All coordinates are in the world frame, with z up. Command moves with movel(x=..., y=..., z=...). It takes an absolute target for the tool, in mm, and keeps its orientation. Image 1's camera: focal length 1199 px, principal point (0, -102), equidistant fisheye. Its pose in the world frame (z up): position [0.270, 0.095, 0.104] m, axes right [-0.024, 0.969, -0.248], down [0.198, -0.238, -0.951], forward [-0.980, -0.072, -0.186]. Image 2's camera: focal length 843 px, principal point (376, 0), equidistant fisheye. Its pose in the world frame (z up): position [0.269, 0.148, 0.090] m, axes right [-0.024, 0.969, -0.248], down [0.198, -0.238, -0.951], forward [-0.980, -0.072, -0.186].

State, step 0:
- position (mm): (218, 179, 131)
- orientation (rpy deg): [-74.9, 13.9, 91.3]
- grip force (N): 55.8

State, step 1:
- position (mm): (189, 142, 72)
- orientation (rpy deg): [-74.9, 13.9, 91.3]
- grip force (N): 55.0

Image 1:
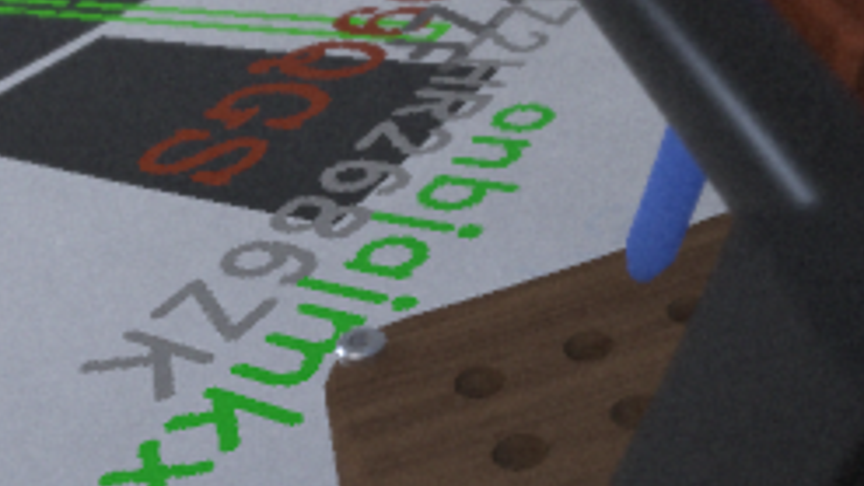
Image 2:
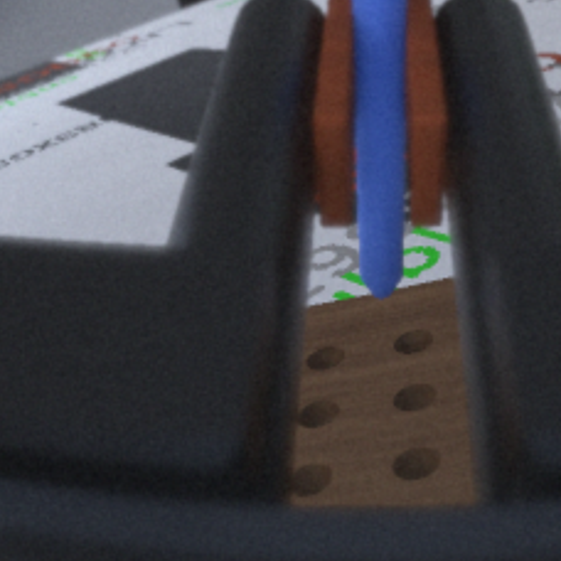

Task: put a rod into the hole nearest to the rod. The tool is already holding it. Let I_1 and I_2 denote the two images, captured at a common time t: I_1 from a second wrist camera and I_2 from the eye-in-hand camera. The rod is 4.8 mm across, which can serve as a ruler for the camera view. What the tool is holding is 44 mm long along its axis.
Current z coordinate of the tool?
72 mm

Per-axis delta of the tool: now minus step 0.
(-29, -37, -59)

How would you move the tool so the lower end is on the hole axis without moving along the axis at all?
movel(x=188, y=142, z=72)
